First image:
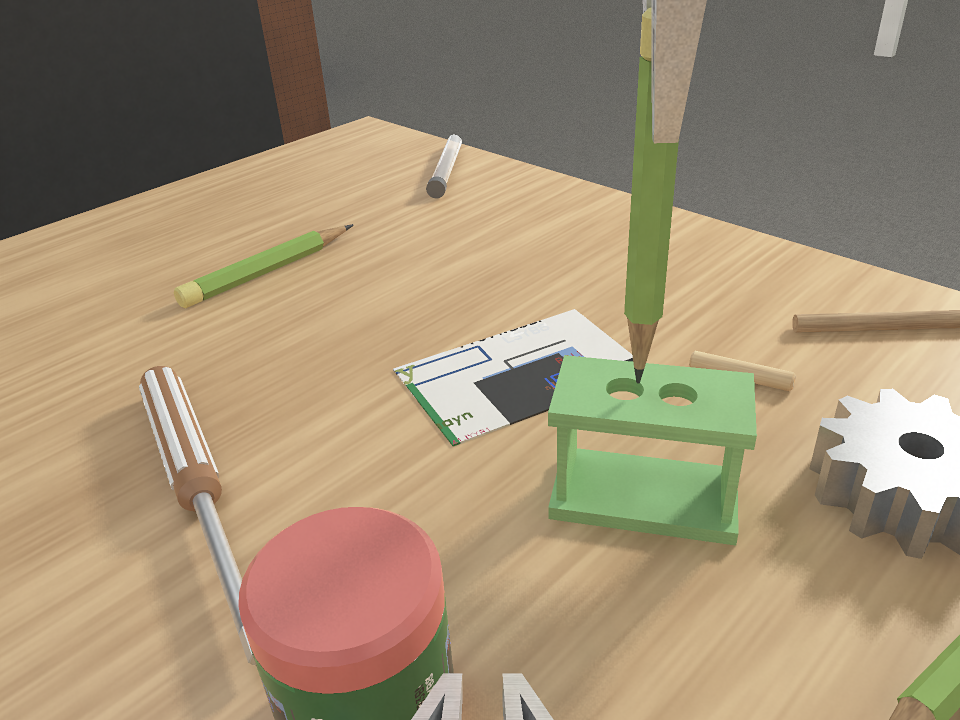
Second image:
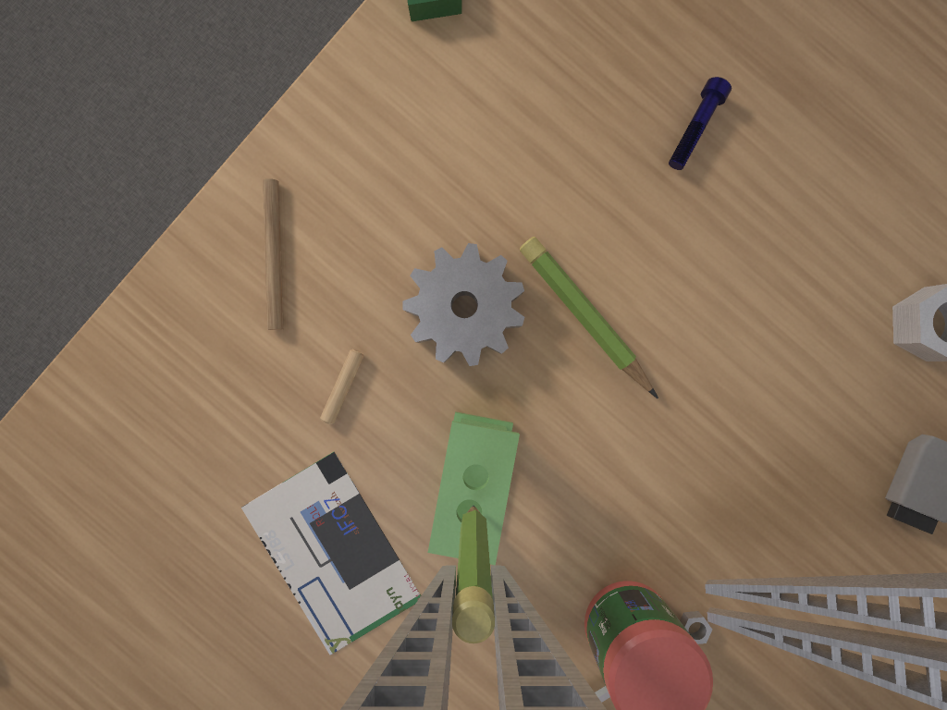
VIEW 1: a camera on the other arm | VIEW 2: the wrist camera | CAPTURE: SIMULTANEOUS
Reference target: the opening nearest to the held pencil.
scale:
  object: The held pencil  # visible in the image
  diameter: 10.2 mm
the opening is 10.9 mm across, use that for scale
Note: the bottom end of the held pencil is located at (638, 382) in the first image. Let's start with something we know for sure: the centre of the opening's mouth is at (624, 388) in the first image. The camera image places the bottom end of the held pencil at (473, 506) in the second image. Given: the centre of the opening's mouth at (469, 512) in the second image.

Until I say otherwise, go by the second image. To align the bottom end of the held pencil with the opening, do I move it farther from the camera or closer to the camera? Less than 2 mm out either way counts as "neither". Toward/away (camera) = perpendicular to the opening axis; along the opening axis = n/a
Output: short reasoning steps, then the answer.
The second image: leading end at (473, 506), opening at (469, 512)
The first image: leading end at (638, 382), opening at (624, 388)
Let g be the gap along the axis, d the offset away from the second image's camera, and s the offset to the right in the second image
s ≈ 1.7 mm
In the second image it looks -2.4 mm out along the axis: 0.28 g + 0.96 d - 0.01 s = -2.4
In the first image it looks 2.0 mm out along the axis: 0.8 g - 0.07 d - 0.59 s = 2.0
Solving: g = 3.4 mm, d = -3.5 mm
Final answer: farther
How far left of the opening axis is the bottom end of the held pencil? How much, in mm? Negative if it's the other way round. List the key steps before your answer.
Leading end at (473, 506), opening at (469, 512)
Gap along the axis ≈ 3.5 mm
Pushed straight in, it lands at (473, 504)
Its miss has a component of 4.1 px right
Scale that way ≈ 2.37 px/mm
Offset = 4.1 / 2.37 = 1.7 mm
Final answer: -1.7
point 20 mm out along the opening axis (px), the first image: (628, 330)
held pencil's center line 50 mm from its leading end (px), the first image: (650, 221)
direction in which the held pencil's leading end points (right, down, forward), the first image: [0.05, 0.82, 0.57]
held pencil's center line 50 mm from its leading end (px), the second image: (473, 549)
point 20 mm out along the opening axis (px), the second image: (468, 527)
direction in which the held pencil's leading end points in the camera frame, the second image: [0.00, 0.00, 1.00]
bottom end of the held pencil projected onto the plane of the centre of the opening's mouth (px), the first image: (637, 392)
